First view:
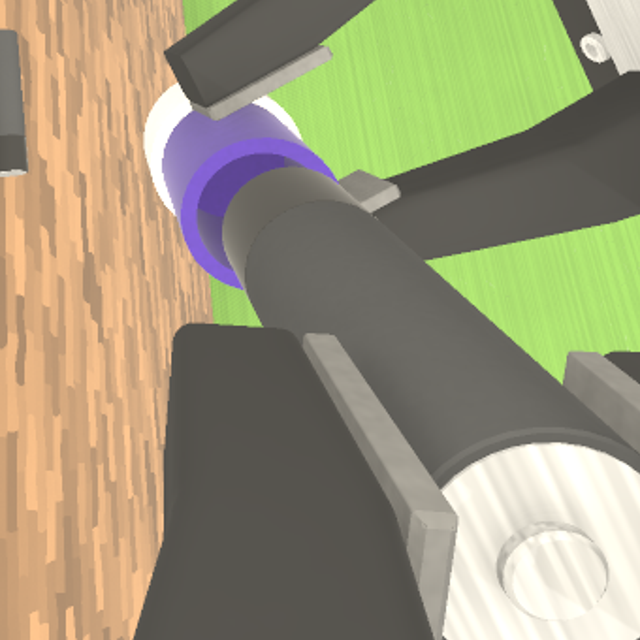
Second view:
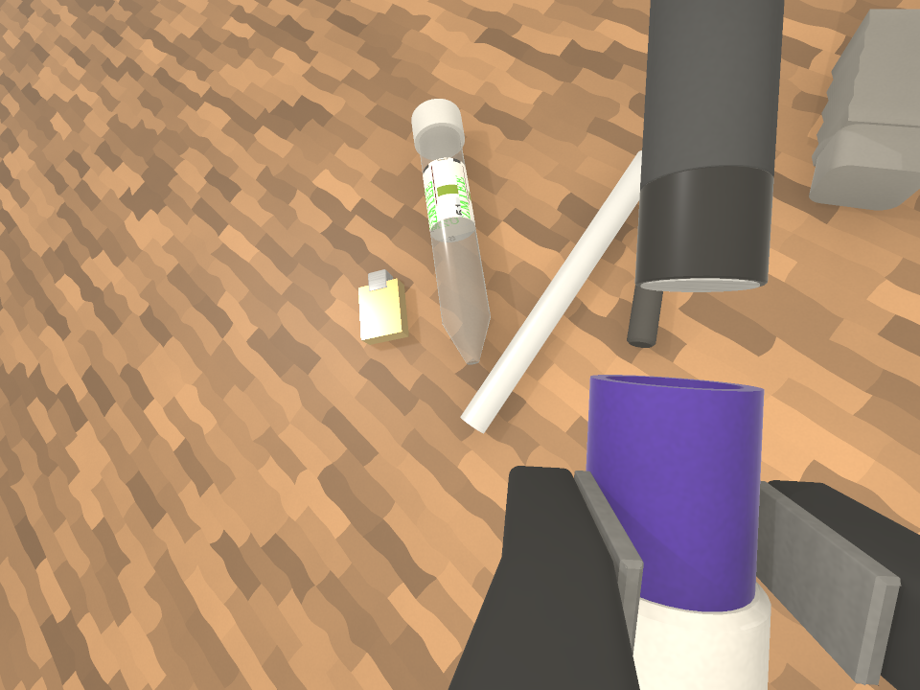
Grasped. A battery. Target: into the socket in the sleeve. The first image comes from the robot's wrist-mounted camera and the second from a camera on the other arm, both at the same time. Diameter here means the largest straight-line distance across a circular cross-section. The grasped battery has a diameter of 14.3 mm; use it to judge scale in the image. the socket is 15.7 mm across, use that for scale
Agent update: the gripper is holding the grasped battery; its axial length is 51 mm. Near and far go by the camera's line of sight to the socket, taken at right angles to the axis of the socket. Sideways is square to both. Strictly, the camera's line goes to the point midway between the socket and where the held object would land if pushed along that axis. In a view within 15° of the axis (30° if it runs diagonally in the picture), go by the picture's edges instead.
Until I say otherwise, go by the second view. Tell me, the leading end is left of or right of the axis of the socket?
right

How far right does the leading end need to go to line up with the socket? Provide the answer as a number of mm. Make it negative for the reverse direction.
-2.5

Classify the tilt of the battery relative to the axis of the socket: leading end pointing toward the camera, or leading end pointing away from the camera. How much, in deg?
1 deg away

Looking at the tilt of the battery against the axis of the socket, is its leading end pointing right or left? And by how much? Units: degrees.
1 deg left
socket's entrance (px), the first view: [262, 215]
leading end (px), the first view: [288, 230]
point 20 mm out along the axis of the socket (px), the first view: [305, 282]
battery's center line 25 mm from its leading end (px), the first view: [370, 336]
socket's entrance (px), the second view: [670, 381]
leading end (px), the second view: [696, 286]
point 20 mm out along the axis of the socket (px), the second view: [677, 225]
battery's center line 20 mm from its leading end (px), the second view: [706, 124]
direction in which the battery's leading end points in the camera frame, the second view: [-0.05, 1.00, 0.01]
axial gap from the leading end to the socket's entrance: 12.0 mm
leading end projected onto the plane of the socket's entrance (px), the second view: [692, 383]
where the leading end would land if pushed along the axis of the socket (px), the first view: [264, 196]

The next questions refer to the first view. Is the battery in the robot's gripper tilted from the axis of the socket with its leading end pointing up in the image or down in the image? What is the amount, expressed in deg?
1 deg down
